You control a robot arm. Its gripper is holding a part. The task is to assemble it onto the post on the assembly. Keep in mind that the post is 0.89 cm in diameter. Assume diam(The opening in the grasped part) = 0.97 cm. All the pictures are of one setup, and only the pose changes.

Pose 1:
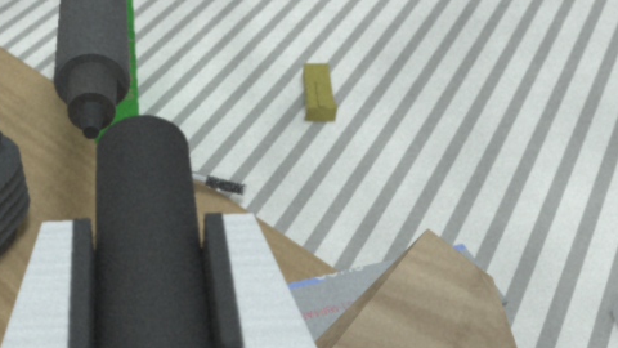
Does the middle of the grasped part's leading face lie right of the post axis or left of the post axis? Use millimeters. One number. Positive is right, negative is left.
8

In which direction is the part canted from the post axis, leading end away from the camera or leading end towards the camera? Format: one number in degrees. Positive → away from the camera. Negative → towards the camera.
0

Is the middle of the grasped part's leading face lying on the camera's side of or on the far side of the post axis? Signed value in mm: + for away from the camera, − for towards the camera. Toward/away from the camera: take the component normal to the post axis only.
-8

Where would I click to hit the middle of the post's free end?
(91, 132)

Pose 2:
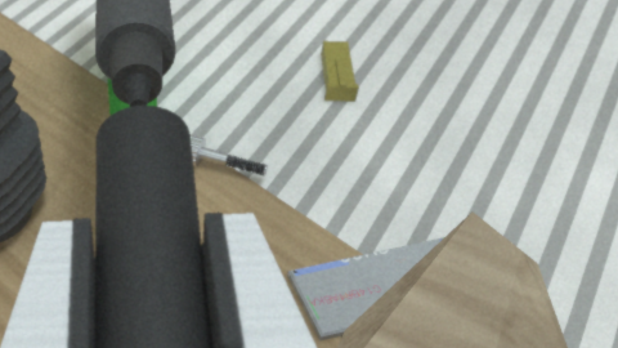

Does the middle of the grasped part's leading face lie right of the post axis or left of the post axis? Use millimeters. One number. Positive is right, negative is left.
0

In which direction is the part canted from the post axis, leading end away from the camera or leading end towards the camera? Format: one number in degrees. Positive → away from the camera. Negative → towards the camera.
-4

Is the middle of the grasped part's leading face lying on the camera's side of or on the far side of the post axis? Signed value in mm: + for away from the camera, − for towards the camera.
-4

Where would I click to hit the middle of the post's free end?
(138, 106)

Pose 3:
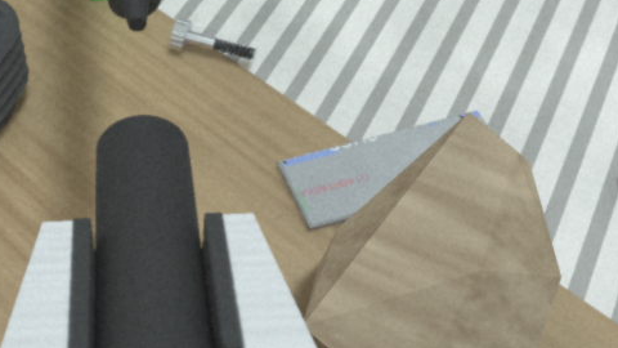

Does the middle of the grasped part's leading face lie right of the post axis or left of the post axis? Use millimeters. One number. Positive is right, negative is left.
-1

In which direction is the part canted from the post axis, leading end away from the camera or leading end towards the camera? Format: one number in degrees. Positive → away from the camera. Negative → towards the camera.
13

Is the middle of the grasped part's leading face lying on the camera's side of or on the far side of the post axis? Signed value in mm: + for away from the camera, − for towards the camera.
6

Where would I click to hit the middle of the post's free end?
(137, 24)

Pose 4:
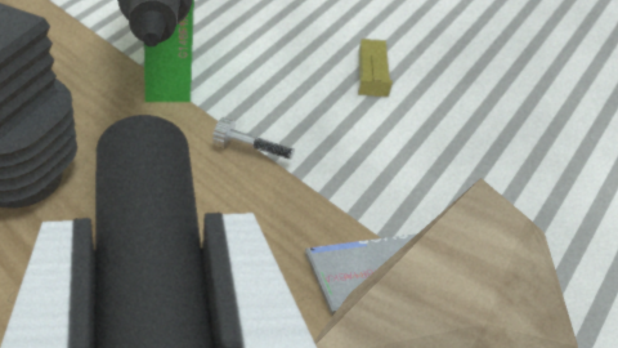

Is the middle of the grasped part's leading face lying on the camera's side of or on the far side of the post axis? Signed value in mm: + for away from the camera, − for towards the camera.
2

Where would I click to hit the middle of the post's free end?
(151, 40)

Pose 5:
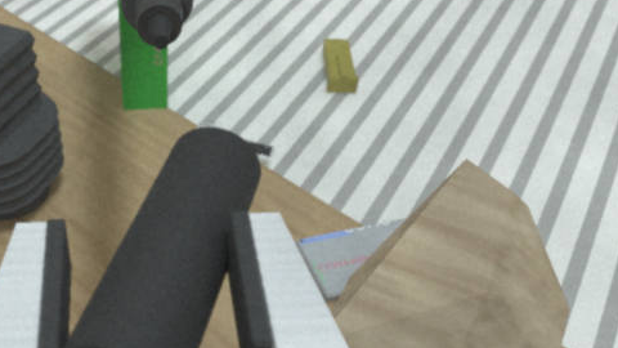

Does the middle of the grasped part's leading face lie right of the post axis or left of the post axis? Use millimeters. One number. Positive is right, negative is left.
6

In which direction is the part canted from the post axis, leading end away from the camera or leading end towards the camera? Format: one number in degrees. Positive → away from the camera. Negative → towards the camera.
8

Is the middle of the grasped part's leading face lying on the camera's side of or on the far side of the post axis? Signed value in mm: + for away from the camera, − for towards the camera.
2

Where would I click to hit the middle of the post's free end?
(161, 42)

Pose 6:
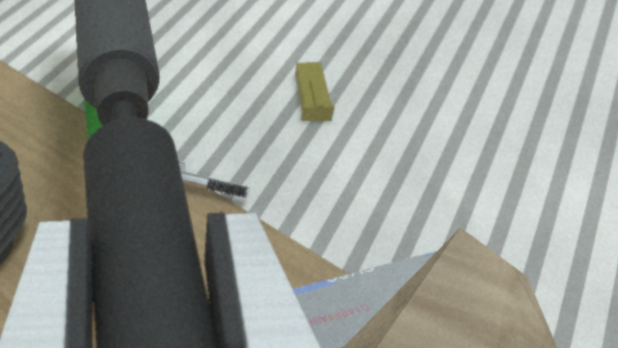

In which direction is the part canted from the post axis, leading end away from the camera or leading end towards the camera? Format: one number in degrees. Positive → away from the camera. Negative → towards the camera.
1

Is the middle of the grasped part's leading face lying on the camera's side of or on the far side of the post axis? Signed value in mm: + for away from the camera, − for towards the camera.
-2

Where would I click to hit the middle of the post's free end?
(125, 134)

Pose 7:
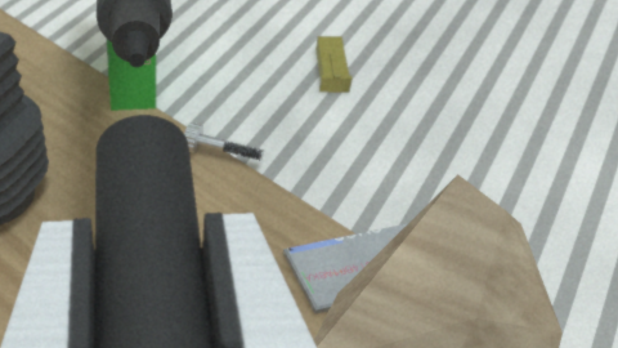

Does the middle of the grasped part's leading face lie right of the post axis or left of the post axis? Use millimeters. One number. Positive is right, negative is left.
0

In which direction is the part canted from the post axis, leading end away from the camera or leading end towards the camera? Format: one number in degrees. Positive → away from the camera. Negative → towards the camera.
0

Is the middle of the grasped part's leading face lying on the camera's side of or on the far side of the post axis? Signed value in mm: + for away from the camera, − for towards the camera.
0

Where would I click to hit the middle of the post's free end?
(137, 60)
